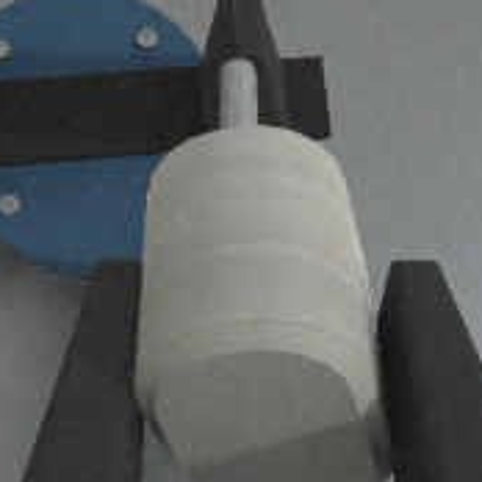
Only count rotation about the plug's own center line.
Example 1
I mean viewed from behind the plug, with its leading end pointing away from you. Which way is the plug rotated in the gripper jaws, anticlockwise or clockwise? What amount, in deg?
anticlockwise, 14.9 degrees
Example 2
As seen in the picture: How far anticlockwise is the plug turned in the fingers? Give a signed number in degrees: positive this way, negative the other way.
14.9
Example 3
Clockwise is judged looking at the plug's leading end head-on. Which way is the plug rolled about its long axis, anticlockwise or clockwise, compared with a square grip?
clockwise
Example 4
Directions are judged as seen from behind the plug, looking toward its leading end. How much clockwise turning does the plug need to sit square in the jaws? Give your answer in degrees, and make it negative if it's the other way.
14.9
